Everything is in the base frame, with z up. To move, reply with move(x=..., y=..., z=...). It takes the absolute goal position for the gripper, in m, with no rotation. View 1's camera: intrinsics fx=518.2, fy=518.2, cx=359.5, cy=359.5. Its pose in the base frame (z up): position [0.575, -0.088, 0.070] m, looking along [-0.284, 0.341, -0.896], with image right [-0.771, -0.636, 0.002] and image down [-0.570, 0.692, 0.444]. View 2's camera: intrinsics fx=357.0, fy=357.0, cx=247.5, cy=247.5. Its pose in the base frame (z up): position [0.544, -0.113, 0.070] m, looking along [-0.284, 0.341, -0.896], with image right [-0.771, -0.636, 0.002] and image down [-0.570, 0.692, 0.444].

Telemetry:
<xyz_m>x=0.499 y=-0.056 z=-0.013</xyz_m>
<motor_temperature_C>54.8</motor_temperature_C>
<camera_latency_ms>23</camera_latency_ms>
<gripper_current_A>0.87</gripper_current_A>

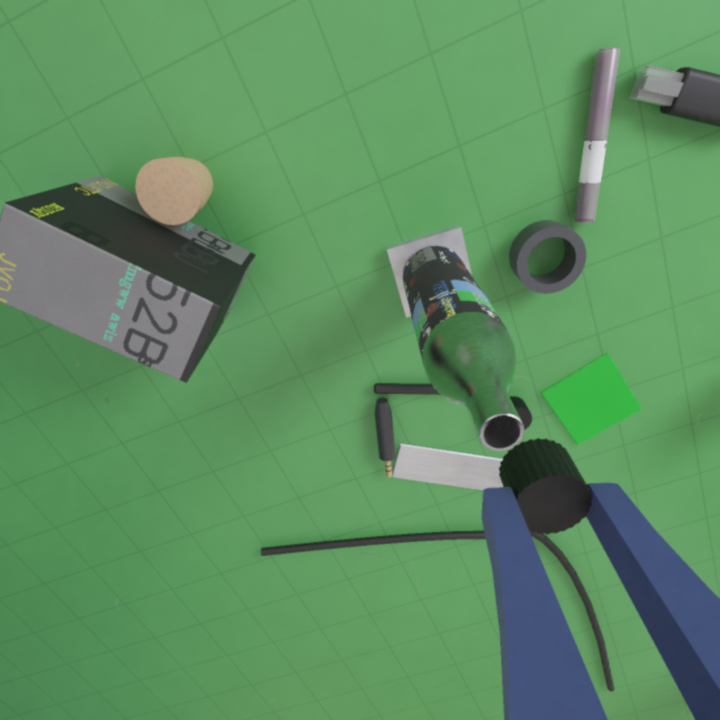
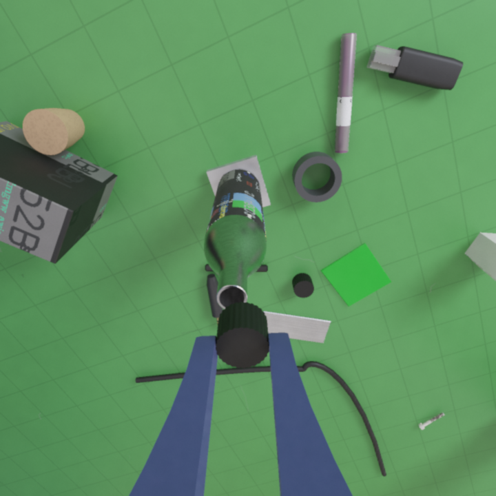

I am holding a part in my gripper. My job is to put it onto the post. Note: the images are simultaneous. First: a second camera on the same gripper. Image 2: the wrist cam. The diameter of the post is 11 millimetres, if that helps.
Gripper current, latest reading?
0.87 A
